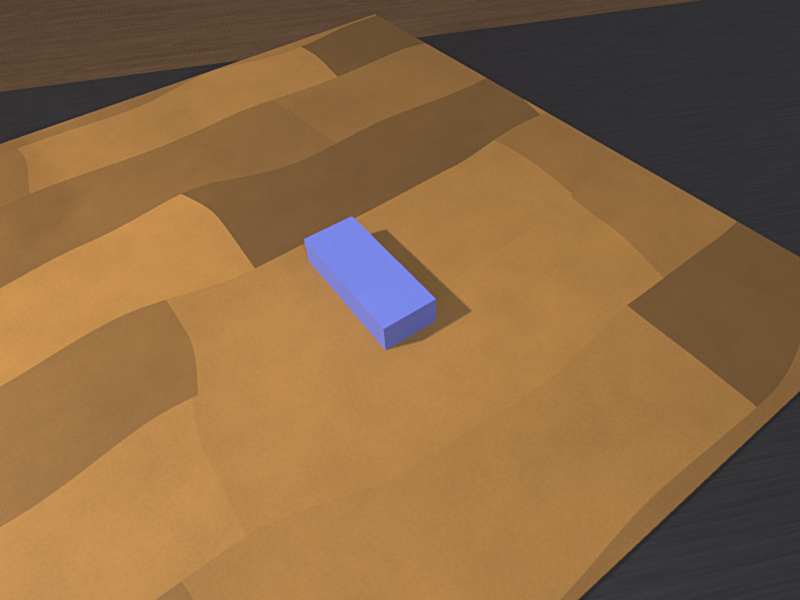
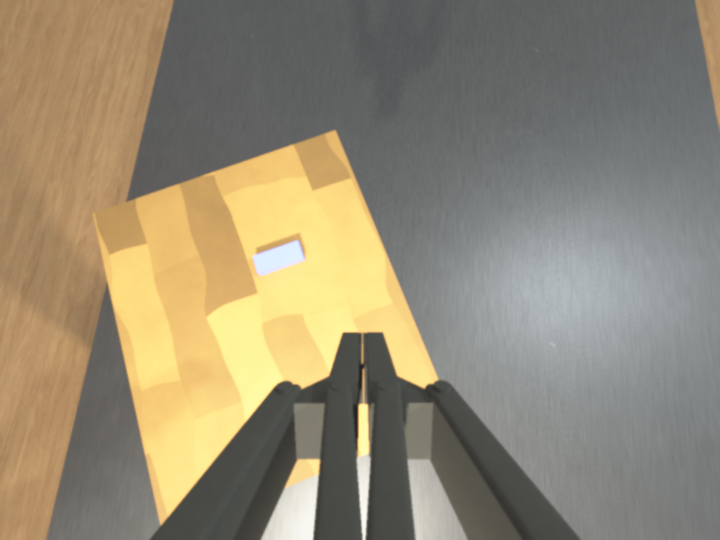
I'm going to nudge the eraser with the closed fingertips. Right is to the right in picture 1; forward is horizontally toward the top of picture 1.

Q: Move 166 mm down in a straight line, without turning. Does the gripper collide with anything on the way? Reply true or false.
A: false
